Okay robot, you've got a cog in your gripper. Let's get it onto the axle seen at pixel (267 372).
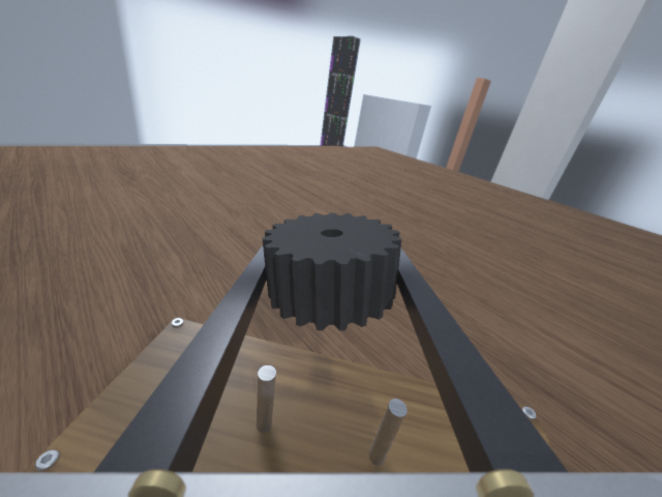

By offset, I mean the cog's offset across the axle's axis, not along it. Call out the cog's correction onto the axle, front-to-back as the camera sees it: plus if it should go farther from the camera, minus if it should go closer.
-10.2 mm

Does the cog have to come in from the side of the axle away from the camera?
Yes

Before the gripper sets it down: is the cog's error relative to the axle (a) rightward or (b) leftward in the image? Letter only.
a

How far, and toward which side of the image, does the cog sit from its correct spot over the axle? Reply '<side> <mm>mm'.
right 20.3mm

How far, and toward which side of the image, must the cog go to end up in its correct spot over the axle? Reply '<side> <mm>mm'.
left 20.3mm

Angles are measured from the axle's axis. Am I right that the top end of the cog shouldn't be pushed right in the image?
No

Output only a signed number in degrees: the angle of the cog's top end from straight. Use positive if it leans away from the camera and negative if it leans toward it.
5

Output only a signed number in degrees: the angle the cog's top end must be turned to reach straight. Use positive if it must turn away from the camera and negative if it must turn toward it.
-5

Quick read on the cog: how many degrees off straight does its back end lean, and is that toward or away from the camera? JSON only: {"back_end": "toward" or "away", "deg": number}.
{"back_end": "away", "deg": 5}
